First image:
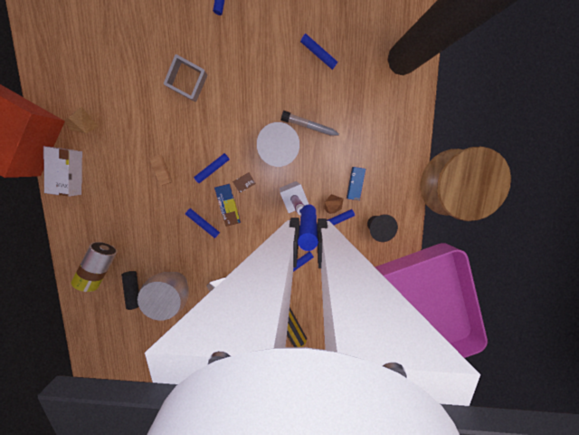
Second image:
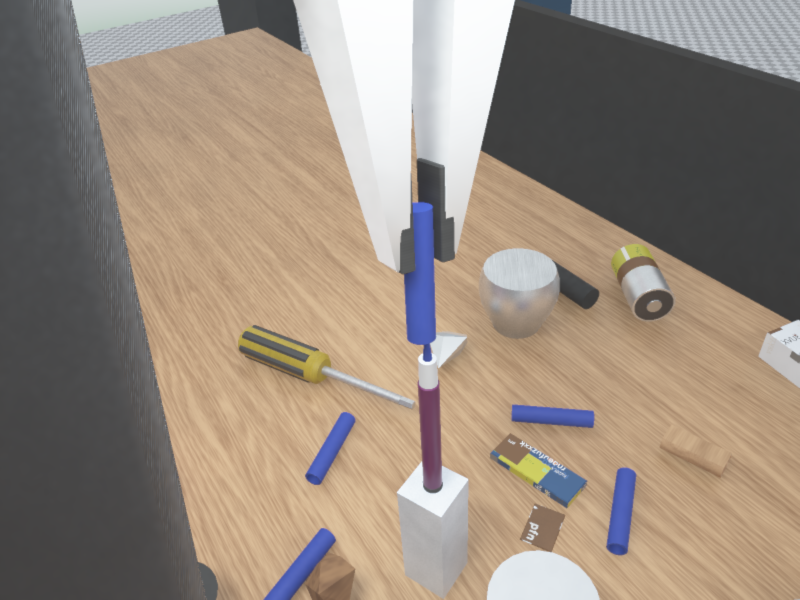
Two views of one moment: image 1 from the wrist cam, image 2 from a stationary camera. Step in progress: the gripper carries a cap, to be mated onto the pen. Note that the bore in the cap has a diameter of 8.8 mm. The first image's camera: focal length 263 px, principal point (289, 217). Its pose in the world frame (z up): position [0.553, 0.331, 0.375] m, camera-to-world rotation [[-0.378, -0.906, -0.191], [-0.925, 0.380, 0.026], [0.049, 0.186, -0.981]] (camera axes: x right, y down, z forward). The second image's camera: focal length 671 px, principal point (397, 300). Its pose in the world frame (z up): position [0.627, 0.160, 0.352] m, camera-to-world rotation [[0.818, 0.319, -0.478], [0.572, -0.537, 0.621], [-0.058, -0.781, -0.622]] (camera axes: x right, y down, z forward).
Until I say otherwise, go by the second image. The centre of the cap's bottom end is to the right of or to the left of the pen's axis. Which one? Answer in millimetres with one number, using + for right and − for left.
-2
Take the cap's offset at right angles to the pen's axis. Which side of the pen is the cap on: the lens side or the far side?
the lens side
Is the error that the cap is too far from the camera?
No
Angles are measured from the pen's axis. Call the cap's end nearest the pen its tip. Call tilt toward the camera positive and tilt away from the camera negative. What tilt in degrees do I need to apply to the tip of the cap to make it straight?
-13°
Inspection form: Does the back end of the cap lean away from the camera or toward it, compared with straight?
The back end leans 13° away from the camera.
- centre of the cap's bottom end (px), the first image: (308, 211)
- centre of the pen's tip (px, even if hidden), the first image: (302, 212)
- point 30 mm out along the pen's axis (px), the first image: (307, 220)
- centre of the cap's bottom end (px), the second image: (421, 338)
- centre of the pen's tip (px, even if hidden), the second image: (426, 342)
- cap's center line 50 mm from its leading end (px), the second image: (416, 216)
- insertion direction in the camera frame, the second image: [0.06, 0.78, 0.62]
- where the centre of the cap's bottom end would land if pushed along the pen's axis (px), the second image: (422, 349)
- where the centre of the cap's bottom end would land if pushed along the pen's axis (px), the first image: (307, 209)
